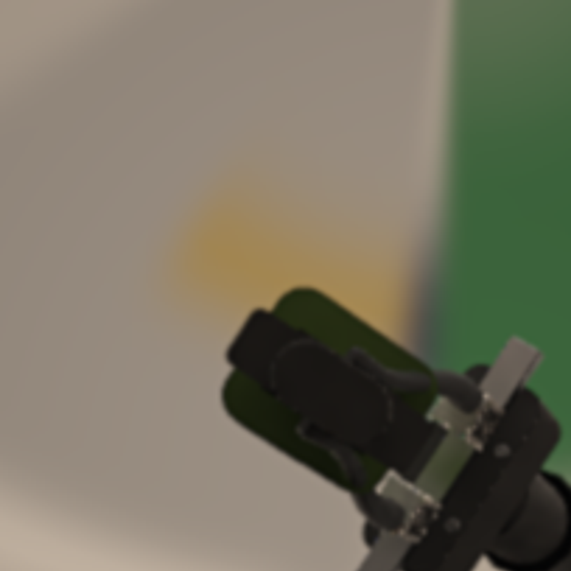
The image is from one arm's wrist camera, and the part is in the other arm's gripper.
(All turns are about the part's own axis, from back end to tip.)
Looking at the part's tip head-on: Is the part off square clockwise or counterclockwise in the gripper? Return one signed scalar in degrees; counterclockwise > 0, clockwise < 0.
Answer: 0
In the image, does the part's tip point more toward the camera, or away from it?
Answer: Toward
